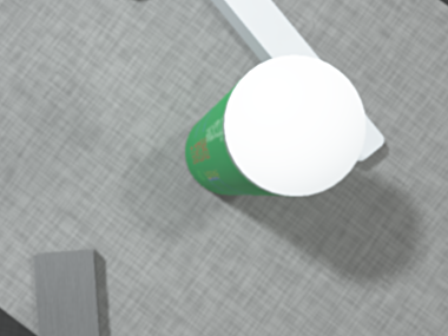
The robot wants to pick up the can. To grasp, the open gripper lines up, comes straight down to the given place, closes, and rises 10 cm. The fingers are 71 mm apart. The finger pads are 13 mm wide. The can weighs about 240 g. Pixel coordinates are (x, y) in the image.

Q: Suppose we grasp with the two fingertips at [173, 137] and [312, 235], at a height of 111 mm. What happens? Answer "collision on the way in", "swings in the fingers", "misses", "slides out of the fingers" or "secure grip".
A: slides out of the fingers
